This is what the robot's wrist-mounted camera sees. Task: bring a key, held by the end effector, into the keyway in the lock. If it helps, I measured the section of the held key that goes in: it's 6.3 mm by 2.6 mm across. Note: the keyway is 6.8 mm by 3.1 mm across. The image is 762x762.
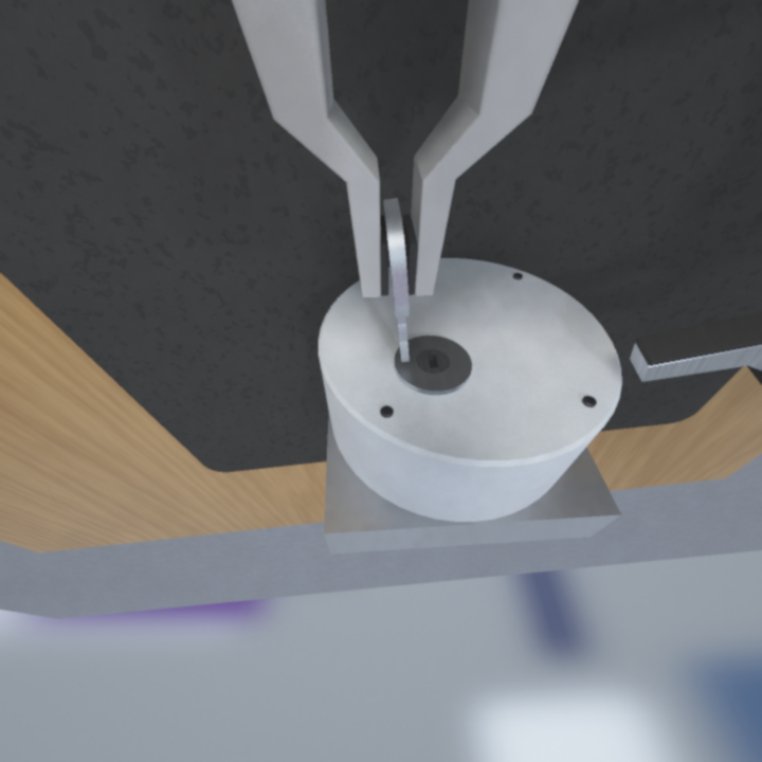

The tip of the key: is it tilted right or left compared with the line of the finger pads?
right
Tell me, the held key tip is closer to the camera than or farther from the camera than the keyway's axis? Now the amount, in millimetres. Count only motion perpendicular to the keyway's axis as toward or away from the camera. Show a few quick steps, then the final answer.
Tip at (405, 359), keyway at (432, 361)
Gap along the axis ≈ 2.4 mm
Pushed straight in, it lands at (404, 364)
Its miss has a component of 6.3 px closer to the camera
Scale that way ≈ 1.99 px/mm
Offset = 6.3 / 1.99 = 3.2 mm
Final answer: closer, 3.2 mm
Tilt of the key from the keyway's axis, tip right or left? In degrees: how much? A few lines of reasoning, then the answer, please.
Tip at (405, 359)
50 mm back along its center line: (392, 217)
If it were straight, that would be at (416, 216)
The difference has a component of 23.0 px left
At about 4.05 px/mm, that's 23.0 / 4.05 = 5.7 mm
Its back end leans asin(5.7 / 50) = 7° that way, so its tip points right
Final answer: right, 7°
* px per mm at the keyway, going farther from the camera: 2.0
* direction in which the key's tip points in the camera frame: [0.11, 0.65, 0.75]
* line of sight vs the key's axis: 45°
